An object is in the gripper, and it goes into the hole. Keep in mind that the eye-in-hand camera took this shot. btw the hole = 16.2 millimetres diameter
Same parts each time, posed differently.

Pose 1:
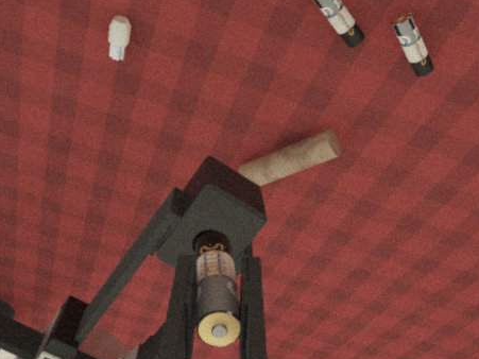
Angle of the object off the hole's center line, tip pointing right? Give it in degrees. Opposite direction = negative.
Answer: -1
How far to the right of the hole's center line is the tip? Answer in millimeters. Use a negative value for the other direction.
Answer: 1.5
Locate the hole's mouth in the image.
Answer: (209, 245)

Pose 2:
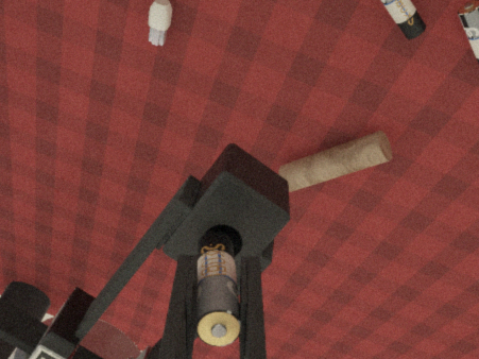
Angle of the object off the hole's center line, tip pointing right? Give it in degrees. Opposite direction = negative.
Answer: -7
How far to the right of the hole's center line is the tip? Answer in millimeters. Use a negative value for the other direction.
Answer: -2.7
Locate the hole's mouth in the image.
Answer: (222, 242)

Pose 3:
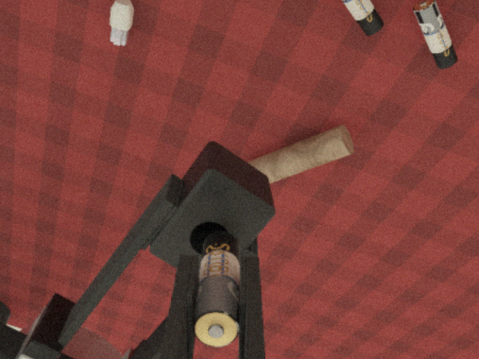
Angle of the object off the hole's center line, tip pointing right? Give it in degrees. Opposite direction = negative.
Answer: 2
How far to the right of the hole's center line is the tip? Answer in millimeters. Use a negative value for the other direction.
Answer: 4.6
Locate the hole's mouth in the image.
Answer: (209, 239)

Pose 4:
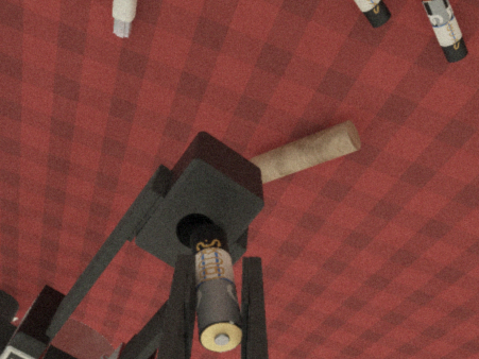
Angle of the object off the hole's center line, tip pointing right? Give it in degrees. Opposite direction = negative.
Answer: -9
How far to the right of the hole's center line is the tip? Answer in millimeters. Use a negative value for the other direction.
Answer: 5.1
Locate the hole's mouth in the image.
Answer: (196, 231)

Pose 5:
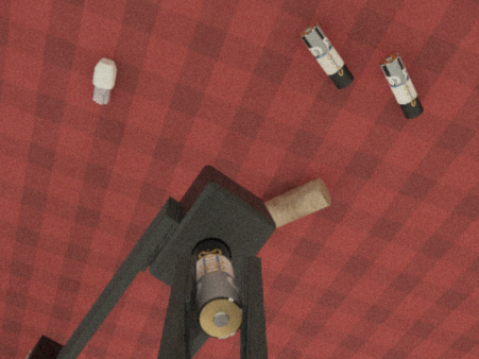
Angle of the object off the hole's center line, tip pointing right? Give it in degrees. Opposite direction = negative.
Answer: 0
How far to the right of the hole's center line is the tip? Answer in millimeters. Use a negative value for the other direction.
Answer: -0.2
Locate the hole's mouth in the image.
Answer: (211, 256)
